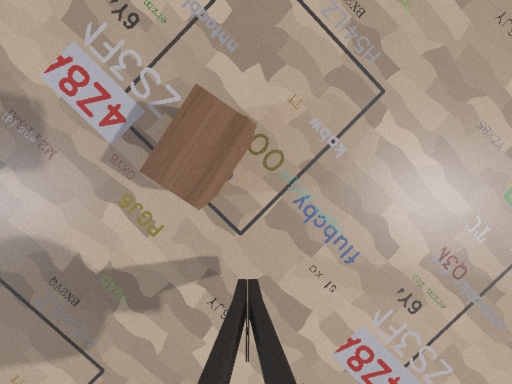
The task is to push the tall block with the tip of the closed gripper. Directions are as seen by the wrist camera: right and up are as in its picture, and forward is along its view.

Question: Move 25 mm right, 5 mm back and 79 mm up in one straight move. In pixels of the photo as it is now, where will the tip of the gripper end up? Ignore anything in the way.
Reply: [296, 138]

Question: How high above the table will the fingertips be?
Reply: 31 mm

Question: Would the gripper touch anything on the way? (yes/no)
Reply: no

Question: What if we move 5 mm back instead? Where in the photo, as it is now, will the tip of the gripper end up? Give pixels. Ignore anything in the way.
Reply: [247, 292]

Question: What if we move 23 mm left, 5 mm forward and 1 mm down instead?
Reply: [207, 287]

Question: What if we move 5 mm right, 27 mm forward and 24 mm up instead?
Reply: [256, 235]

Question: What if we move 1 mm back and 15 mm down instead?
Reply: [247, 317]
